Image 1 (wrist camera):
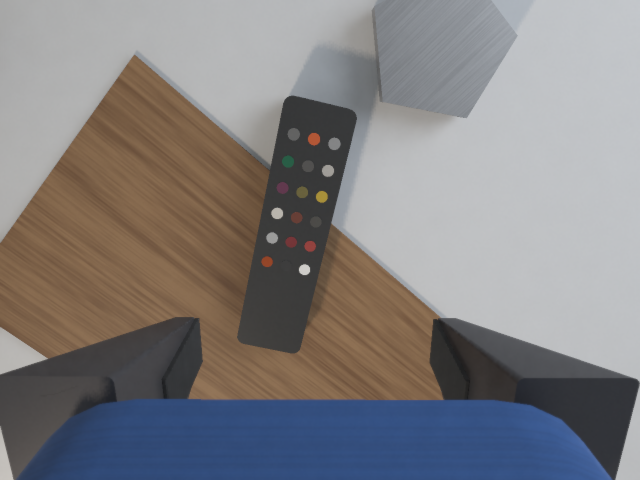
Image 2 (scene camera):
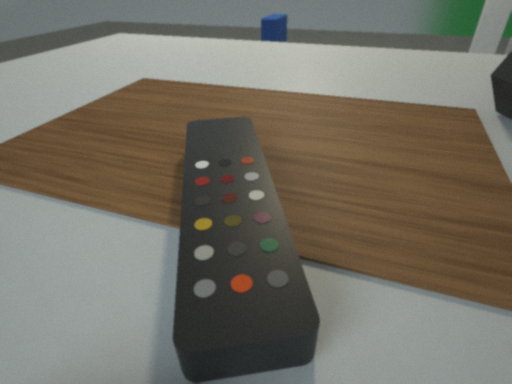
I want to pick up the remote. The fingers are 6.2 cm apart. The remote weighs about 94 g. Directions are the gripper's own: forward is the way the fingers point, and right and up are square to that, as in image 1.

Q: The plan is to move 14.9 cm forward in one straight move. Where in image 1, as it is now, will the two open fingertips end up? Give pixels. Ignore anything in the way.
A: [263, 208] and [370, 209]

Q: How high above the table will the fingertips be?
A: 2.6 cm

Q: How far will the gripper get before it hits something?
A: All the way
